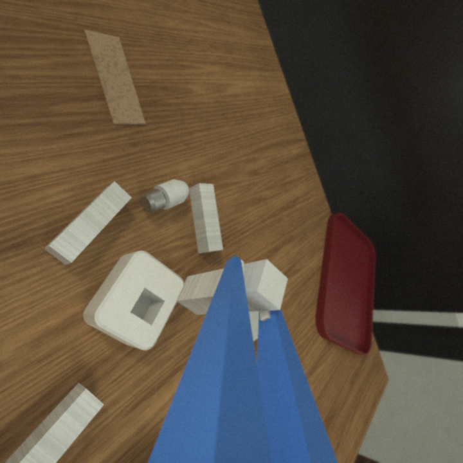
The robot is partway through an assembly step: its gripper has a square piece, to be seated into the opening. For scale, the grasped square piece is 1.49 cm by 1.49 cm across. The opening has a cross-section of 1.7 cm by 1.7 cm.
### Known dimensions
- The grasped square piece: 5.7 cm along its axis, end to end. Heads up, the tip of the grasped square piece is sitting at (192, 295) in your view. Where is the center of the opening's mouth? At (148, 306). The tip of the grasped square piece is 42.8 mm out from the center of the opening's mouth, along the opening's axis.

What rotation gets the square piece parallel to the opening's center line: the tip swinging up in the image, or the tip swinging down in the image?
Up
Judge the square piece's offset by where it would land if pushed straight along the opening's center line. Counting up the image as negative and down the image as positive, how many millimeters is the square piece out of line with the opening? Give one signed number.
-6.9 mm
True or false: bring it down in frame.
True
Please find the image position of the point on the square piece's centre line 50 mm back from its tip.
(261, 286)
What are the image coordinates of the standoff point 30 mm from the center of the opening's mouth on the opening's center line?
(173, 307)
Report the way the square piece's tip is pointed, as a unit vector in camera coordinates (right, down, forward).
[-0.68, 0.23, 0.70]
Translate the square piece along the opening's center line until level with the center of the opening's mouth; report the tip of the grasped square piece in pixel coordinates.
(154, 295)
